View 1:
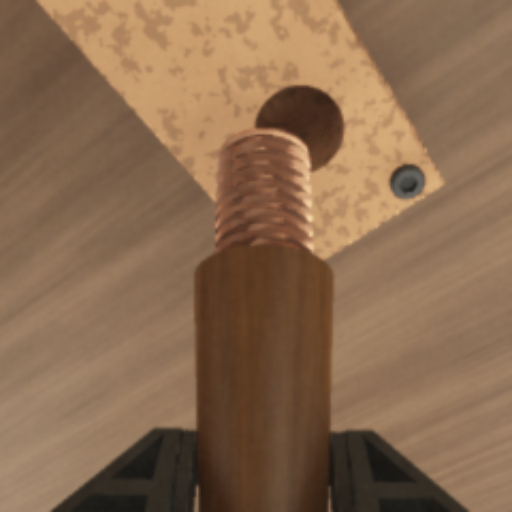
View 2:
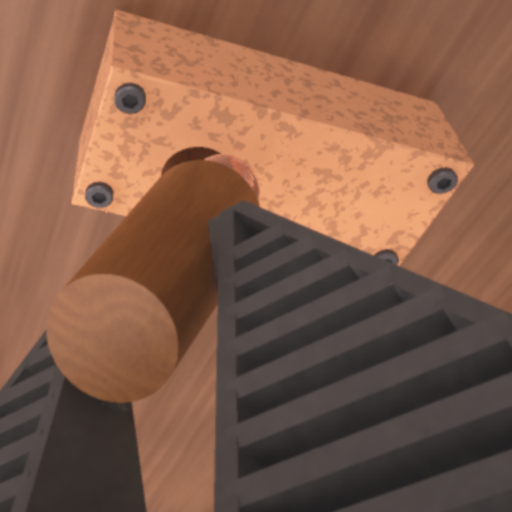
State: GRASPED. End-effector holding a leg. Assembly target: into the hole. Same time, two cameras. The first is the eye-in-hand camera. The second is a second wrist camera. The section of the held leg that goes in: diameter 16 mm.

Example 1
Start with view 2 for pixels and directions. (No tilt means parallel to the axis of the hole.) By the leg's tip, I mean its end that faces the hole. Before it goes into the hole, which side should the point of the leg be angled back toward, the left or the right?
It should be angled back toward the left.
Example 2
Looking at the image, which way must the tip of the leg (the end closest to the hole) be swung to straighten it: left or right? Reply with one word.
left
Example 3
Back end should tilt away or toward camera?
away
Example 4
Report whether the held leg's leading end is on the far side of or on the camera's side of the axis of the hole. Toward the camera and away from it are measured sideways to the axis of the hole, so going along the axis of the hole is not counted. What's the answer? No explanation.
Camera's side
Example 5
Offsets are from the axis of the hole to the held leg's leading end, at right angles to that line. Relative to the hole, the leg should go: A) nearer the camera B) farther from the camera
B
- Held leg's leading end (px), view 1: (264, 157)
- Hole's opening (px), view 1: (299, 132)
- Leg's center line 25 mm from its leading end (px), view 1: (263, 290)
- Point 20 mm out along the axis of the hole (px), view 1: (306, 179)
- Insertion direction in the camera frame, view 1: [-0.02, -0.65, 0.76]
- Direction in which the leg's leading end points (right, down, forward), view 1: [0.00, -0.94, 0.35]
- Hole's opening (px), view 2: (196, 176)
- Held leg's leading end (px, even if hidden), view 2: (224, 190)
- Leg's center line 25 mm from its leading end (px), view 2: (200, 221)
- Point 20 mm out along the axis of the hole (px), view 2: (202, 234)
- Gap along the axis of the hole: 10.5 mm
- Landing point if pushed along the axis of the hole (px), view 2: (220, 161)
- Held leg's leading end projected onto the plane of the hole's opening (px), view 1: (263, 133)
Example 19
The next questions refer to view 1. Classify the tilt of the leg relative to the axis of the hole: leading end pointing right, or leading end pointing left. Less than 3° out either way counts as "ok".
Right
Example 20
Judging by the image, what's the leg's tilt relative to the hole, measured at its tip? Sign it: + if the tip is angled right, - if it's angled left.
4°
